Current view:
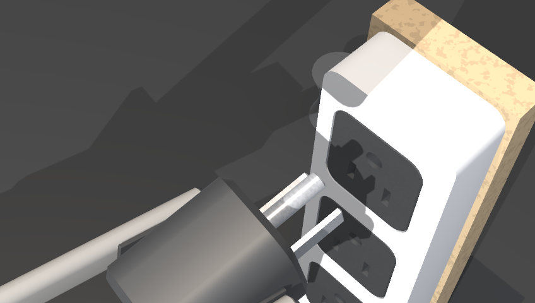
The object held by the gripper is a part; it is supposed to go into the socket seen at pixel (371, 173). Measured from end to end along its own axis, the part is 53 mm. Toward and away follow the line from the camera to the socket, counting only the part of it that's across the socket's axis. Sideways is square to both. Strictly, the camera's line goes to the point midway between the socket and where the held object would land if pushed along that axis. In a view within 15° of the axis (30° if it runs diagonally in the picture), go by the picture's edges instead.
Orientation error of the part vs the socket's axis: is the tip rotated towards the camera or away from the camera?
towards
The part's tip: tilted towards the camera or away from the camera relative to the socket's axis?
towards
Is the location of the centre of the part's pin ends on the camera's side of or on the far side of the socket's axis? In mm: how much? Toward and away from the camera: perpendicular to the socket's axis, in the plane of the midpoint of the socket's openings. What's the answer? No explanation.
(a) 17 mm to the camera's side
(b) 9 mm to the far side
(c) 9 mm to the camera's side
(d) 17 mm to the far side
a
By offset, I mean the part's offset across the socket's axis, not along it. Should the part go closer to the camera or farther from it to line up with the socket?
Farther
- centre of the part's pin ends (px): (322, 188)
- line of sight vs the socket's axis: 60°
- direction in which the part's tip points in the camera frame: [0.77, -0.62, 0.15]
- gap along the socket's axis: 23 mm
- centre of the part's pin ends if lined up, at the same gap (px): (313, 223)
